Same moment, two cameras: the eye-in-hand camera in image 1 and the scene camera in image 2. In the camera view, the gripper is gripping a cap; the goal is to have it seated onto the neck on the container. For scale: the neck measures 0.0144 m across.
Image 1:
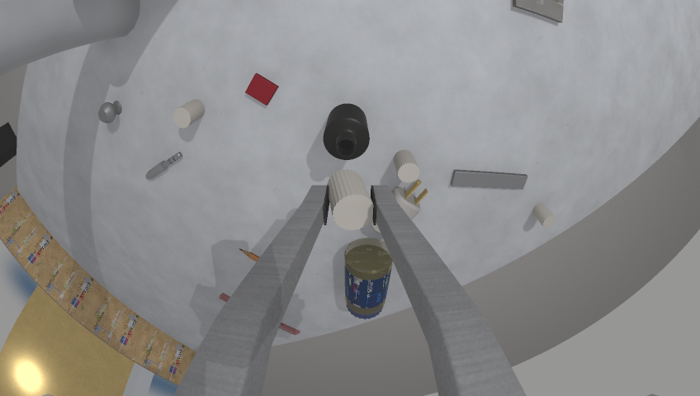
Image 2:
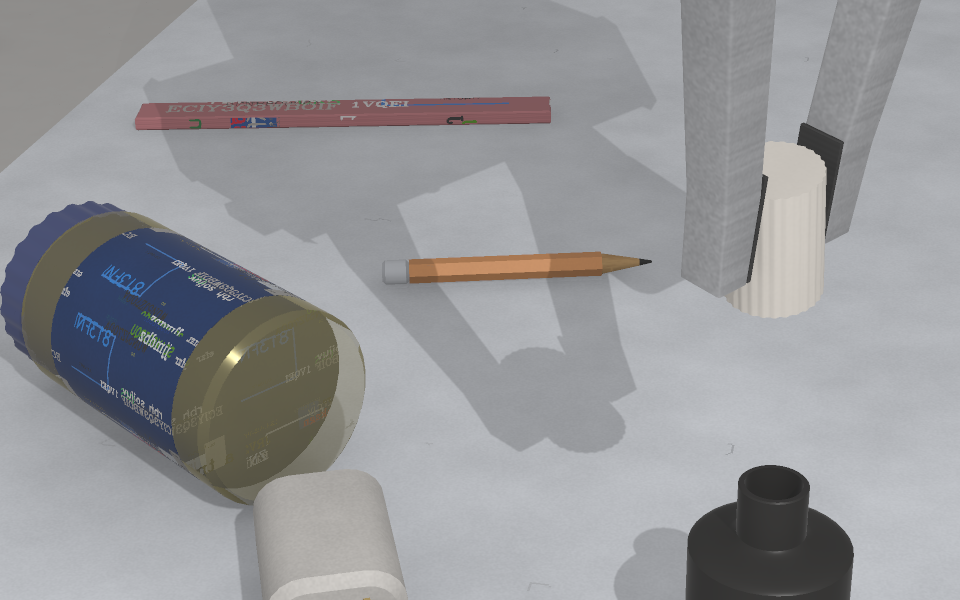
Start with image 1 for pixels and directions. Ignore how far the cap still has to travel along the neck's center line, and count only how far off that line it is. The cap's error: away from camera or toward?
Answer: Away from the camera.
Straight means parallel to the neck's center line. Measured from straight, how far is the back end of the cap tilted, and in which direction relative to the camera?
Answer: 5°, toward the camera
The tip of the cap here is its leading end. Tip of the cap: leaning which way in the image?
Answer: Left
